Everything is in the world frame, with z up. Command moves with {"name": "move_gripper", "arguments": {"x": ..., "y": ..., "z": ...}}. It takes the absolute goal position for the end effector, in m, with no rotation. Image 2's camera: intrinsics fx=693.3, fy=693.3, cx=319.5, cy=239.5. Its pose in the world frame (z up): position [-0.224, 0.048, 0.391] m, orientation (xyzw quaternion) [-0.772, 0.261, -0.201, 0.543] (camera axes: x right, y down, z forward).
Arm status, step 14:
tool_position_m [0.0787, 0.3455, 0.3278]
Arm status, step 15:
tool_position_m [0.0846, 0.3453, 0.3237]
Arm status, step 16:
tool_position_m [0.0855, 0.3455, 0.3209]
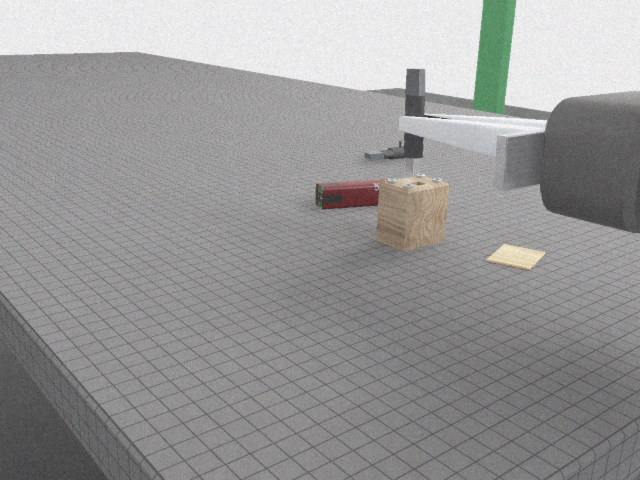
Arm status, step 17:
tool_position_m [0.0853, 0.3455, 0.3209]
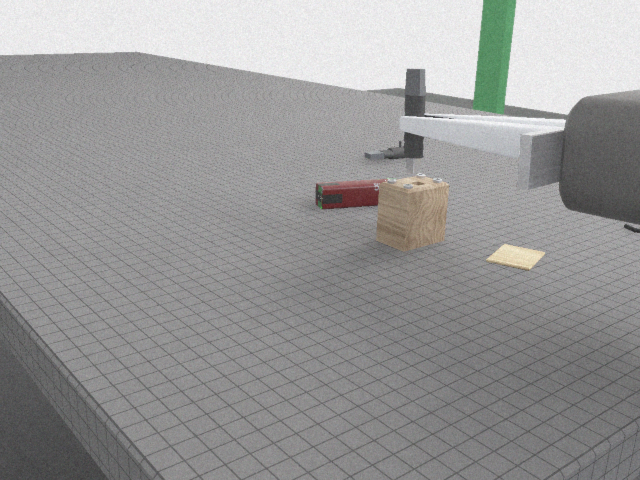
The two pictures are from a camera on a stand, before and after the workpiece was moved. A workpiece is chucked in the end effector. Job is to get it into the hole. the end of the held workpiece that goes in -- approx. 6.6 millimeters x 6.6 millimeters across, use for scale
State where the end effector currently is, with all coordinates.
[0.0853, 0.3455, 0.3209]
